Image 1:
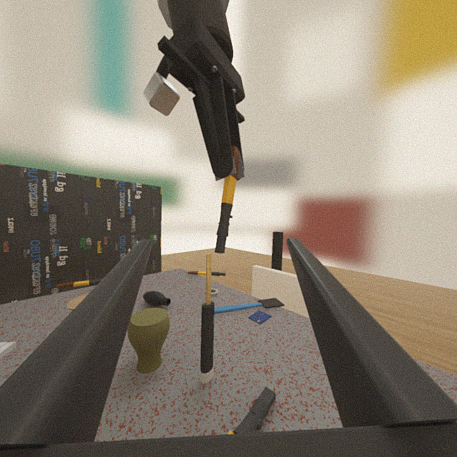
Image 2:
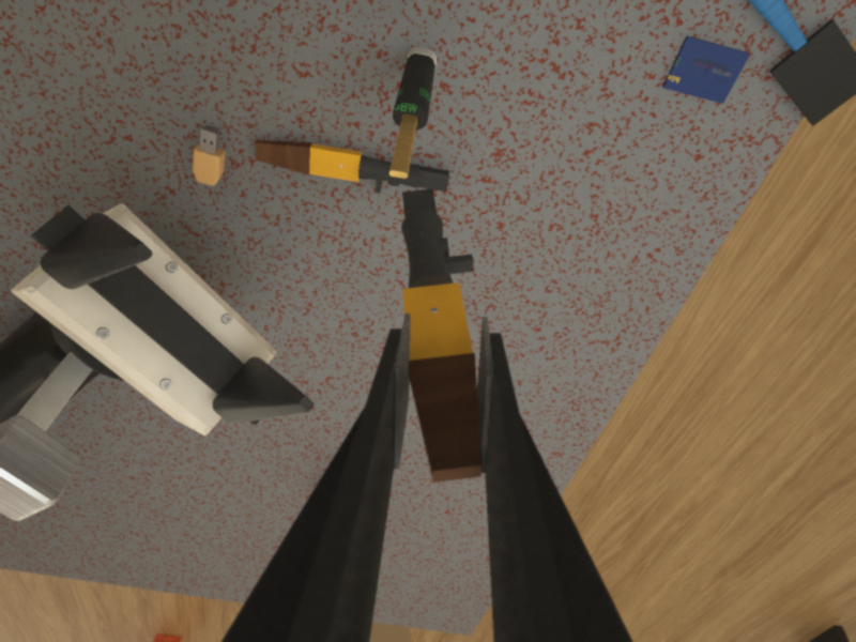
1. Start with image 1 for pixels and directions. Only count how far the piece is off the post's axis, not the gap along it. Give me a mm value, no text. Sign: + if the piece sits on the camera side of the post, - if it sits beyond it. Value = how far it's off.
-0.8

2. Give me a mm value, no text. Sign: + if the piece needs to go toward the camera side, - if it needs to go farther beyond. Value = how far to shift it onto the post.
0.8

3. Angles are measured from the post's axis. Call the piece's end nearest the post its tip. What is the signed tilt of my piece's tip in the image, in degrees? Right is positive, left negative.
-7°

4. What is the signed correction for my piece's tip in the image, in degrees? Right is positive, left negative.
7°

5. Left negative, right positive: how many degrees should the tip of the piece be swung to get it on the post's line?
7°

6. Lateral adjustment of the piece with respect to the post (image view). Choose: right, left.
Left

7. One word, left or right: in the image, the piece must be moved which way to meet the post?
left

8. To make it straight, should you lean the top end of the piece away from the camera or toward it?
toward

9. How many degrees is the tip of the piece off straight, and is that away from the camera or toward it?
4°, toward the camera

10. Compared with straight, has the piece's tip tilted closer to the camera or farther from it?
Closer to the camera.
